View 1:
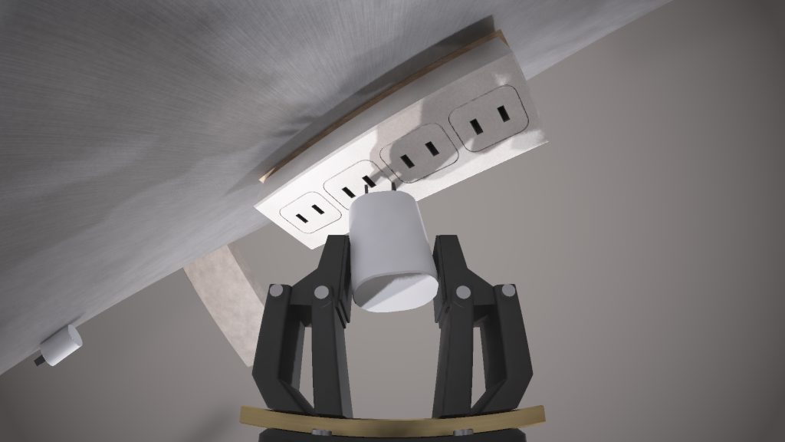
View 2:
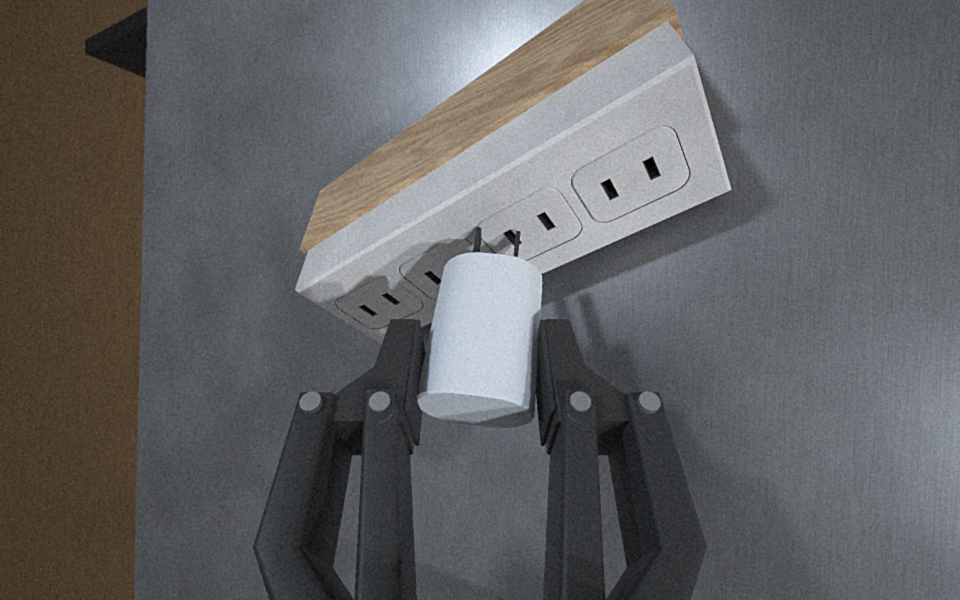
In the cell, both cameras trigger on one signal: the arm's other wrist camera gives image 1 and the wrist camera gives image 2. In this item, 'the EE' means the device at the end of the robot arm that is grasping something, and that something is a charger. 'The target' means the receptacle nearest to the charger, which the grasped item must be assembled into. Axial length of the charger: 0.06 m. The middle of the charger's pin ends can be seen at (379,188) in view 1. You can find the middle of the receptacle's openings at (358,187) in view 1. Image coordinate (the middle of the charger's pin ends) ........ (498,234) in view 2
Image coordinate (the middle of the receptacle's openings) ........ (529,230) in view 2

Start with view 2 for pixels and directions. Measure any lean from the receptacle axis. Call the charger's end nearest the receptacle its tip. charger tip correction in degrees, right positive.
-9

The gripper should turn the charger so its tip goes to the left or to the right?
So the tip goes to the left.

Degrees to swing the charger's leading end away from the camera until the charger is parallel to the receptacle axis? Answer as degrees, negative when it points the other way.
5

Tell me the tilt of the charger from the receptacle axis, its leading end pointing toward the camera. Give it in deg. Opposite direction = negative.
5

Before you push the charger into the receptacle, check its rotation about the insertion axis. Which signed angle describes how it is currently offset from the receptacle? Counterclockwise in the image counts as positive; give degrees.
-35°

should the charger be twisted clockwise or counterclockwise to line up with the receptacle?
counterclockwise

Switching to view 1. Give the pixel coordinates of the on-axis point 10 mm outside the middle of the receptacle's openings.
(356,201)

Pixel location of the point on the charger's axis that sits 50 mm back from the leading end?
(393,271)

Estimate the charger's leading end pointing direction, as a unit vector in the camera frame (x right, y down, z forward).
[-0.13, -0.68, 0.73]

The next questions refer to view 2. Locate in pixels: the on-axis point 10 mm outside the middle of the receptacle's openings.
(531,251)

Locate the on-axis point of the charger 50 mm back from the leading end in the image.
(479,375)

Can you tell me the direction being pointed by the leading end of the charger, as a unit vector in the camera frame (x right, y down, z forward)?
[0.13, -0.83, 0.54]

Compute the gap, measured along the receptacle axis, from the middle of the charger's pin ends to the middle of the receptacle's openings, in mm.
1.4 mm

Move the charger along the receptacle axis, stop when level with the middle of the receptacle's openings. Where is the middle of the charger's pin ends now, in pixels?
(498,231)

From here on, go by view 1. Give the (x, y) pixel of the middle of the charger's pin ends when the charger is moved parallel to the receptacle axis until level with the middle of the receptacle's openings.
(379,186)
